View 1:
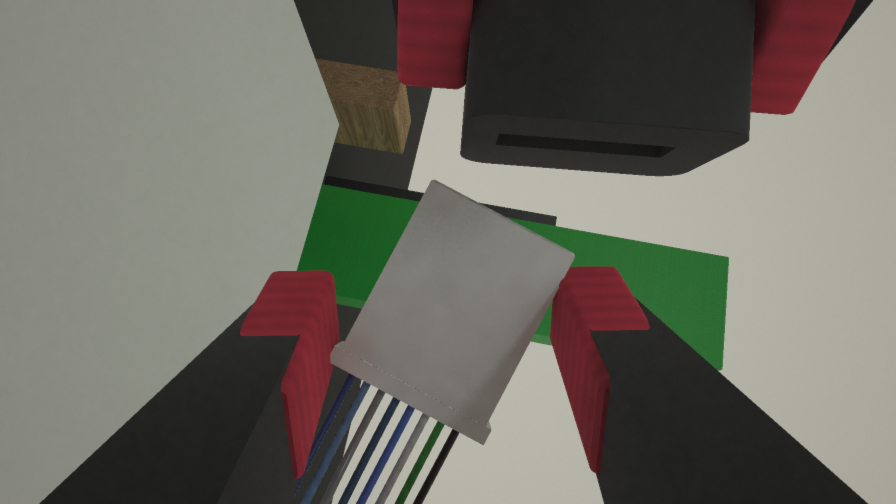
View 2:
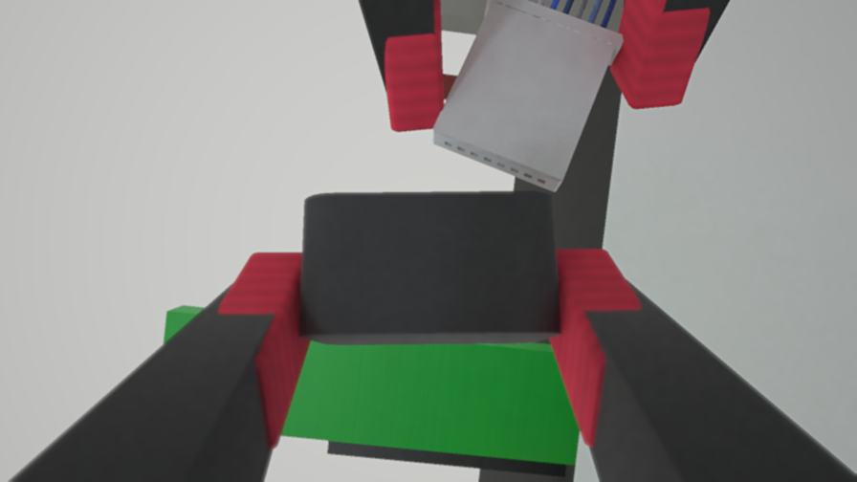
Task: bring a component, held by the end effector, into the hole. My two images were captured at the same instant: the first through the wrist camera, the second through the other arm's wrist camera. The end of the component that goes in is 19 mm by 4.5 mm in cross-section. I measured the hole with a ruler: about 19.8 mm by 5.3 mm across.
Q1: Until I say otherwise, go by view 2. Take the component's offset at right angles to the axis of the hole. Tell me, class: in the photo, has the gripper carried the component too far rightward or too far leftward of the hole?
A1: It has carried it too far rightward.

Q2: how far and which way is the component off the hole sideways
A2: 8.0 mm right

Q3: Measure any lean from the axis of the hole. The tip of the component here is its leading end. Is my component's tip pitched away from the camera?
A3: No.

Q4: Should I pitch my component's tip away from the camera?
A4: Yes.

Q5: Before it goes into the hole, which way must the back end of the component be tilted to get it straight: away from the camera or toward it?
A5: The back end must be tilted 3° toward the camera.

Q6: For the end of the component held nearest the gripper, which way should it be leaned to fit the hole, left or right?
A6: left

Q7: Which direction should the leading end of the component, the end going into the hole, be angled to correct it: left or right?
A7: right

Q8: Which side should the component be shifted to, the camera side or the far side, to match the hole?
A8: The camera side, 4.5 mm.

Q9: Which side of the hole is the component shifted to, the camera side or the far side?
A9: The far side, 4.5 mm.

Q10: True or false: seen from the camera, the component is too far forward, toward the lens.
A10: False
